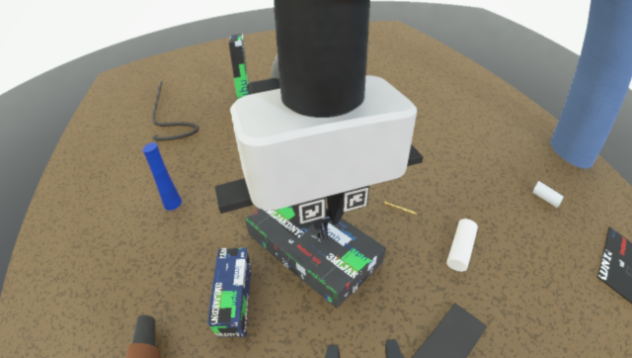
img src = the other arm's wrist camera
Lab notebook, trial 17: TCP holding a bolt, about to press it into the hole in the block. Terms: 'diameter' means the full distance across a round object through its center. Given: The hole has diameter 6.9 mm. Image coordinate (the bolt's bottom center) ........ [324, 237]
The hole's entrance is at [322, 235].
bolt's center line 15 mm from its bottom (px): [323, 223]
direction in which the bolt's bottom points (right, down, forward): [0.00, 0.67, 0.75]
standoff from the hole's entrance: 1.3 mm
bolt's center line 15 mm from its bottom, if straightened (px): [323, 223]
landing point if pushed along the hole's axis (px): [324, 238]

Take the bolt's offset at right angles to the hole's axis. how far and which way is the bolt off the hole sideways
1.1 mm right

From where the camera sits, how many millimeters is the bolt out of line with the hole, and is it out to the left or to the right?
1.1 mm, to the right

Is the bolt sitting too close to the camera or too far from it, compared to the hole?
Too close
